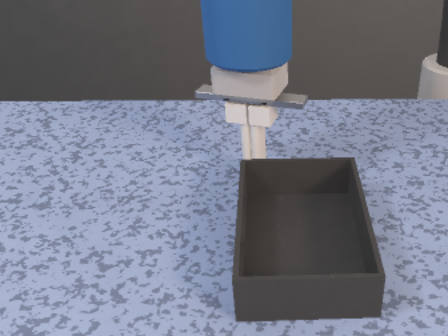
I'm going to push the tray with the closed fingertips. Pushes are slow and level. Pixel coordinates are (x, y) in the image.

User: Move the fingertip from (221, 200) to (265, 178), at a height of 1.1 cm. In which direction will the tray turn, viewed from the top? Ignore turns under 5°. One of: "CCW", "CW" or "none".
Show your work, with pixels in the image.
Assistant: In the image, it goes mostly right.
The center of mass is at (302, 235).
The push's line passes above the center of mass.
Pushing right, above the center of mass, turns it clockwise.
Answer: CW
